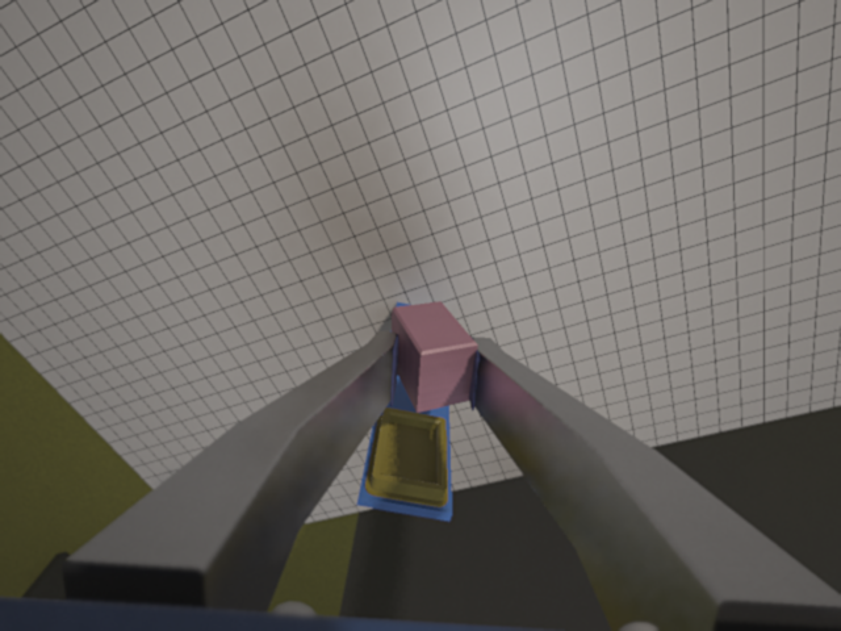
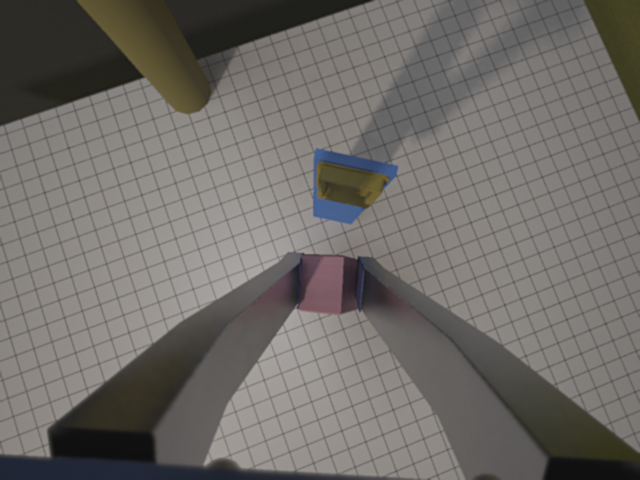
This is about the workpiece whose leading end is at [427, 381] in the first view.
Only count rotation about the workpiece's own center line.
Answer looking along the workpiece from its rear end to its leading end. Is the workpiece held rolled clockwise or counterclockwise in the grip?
counterclockwise
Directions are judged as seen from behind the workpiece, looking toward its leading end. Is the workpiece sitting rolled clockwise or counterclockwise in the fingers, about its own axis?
counterclockwise
